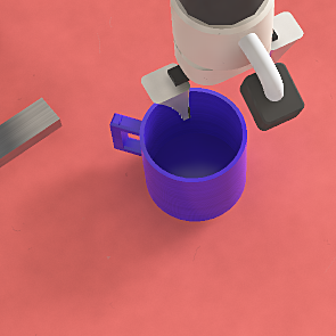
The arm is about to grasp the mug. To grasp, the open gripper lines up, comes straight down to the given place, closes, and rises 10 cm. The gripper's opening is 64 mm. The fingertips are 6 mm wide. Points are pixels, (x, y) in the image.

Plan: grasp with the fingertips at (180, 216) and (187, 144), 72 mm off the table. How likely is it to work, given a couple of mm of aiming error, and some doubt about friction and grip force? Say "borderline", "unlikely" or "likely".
borderline
